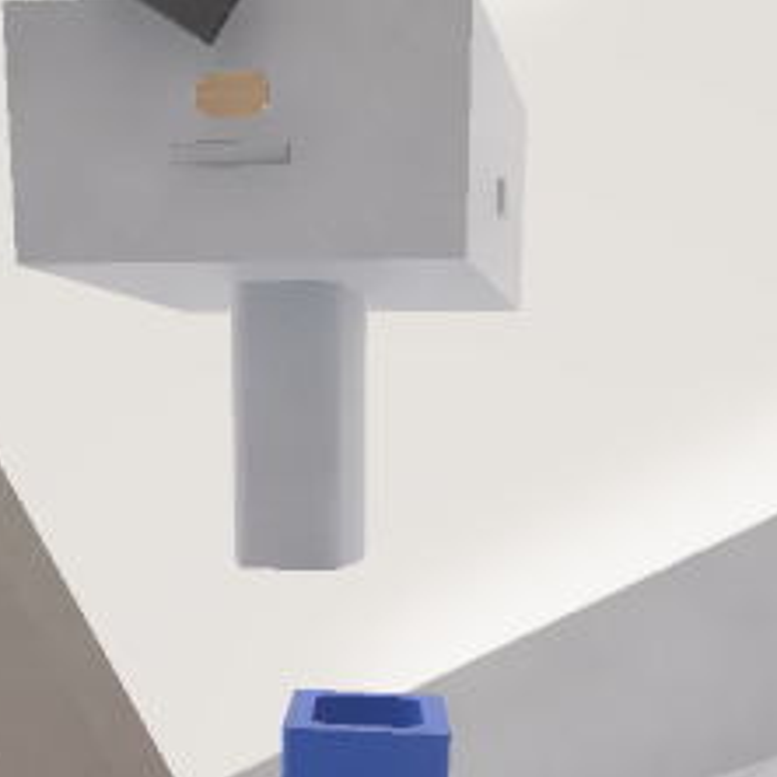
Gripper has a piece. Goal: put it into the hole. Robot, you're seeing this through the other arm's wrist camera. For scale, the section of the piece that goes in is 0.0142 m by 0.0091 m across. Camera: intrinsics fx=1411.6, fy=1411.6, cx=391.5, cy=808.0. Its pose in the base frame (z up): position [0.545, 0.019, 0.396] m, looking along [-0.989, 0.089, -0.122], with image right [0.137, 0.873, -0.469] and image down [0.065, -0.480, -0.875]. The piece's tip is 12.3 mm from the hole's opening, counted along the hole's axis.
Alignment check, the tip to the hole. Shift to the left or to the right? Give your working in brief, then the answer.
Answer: Tip at (302, 563), hole at (367, 710)
Gap along the axis ≈ 12.3 mm
Pushed straight in, it lands at (298, 702)
Its miss has a component of 69.9 px to the left
Scale that way ≈ 11.31 px/mm
Offset = 69.9 / 11.31 = 6.2 mm
=> right
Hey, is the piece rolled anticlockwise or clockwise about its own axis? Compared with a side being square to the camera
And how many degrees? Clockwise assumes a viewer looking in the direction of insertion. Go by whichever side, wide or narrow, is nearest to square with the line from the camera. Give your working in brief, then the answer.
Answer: Across its tip, its midline runs from (254, 562) to (350, 564)
Square to the camera, that would run from (252, 563) to (352, 563)
So it's rolled about 14° clockwise
=> clockwise, 14°
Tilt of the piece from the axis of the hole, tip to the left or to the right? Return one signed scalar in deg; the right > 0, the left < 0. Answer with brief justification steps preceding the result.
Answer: Tip at (302, 563)
30 mm back along its center line: (300, 191)
If it were straight, that would be at (313, 192)
The difference has a component of 13.2 px to the left
At about 12.27 px/mm, that's 13.2 / 12.27 = 1.1 mm
Its rear end leans asin(1.1 / 30) = 2° that way, so its tip points to the right
=> 2
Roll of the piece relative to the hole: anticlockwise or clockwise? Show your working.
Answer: Across its tip, its midline runs from (254, 562) to (350, 564)
Matched to the hole, that would run from (252, 563) to (352, 564)
So it's rolled about 11° clockwise
=> clockwise
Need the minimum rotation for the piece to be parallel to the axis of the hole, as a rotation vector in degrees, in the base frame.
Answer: [-2, 0, 0]
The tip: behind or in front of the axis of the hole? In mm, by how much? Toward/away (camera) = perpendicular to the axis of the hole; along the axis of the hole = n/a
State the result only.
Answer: behind, 2.2 mm
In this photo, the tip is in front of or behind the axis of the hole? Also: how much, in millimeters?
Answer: behind, 2.2 mm
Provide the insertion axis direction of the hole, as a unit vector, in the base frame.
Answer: [-0.19, -0.48, -0.85]
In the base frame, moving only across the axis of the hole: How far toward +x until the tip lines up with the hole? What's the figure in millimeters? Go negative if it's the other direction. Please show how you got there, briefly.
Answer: Move to the right ≈ 6.2 mm, along [0.09, 0.86, -0.51]
Move away from the viewer ≈ -2.2 mm, along [-0.98, 0.18, 0.12]
x: 6.2 × 0.09 + -2.2 × -0.98 = 2.7 mm
=> 2.7
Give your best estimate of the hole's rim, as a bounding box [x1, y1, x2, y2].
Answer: [309, 693, 424, 728]
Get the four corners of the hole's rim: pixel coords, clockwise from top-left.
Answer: (316, 693), (419, 698), (424, 728), (309, 723)
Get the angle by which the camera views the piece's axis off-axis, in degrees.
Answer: 85°
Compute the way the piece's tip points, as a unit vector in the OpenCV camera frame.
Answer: [-0.01, 0.97, 0.25]
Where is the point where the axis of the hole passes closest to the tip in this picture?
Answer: (373, 568)
